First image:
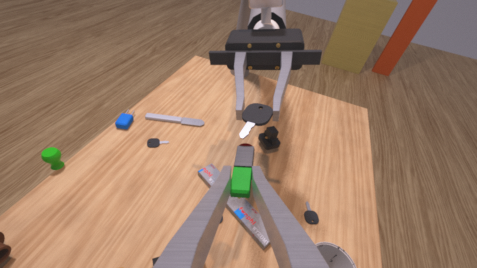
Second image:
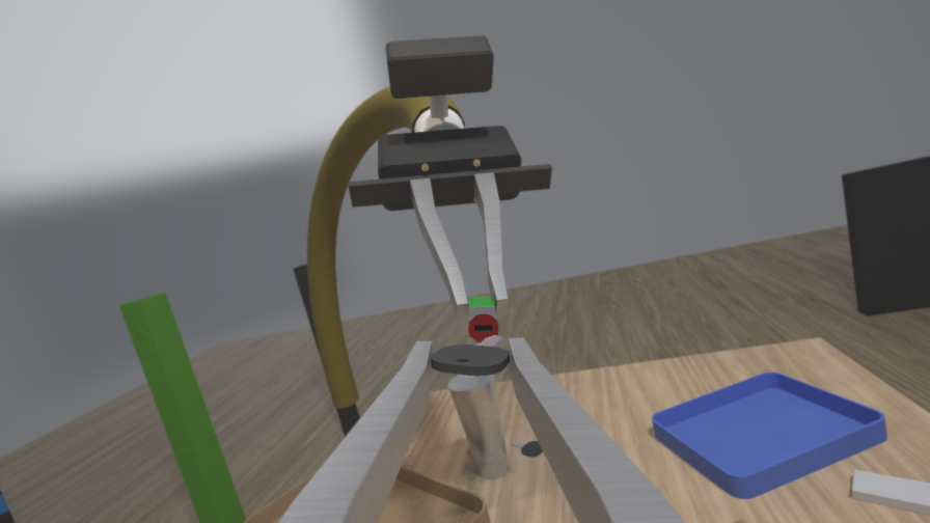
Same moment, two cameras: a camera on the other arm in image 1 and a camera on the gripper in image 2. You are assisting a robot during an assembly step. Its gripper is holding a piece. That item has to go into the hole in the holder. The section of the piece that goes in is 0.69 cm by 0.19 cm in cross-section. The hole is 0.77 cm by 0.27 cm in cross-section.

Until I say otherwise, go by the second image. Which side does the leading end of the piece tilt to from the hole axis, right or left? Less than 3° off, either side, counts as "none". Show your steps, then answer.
Leading end at (496, 337)
30 mm back along its center line: (471, 358)
If it were straight, that would be at (502, 368)
The difference has a component of 29.1 px left
At about 2.98 px/mm, that's 29.1 / 2.98 = 9.8 mm
Its back end leans asin(9.8 / 30) = 19° that way, so its leading end points right
=> right

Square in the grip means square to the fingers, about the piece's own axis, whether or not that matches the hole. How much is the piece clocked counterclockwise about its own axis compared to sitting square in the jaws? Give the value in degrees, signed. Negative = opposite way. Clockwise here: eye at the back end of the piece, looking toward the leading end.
-2

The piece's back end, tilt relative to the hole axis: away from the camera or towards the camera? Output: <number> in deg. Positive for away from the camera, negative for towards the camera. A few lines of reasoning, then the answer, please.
Leading end at (496, 337)
30 mm back along its center line: (471, 358)
If it were straight, that would be at (502, 368)
The difference has a component of 12.2 px towards the camera
At about 2.82 px/mm, that's 12.2 / 2.82 = 4.3 mm
Its back end leans asin(4.3 / 30) = 8° that way, so its leading end points away from the camera
=> -8
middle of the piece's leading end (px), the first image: (241, 138)
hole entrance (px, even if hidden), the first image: (246, 149)
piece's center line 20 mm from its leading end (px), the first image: (252, 122)
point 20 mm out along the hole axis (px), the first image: (248, 132)
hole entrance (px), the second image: (483, 328)
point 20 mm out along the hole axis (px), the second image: (485, 345)
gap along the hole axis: 12.0 mm
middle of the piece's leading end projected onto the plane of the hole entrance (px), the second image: (494, 328)
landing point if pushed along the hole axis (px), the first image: (239, 149)

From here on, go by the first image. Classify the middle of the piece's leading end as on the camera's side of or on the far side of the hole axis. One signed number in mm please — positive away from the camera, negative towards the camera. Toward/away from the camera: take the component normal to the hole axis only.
+0.8

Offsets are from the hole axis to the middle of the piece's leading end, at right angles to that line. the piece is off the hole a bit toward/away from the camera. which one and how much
away, 0.8 mm
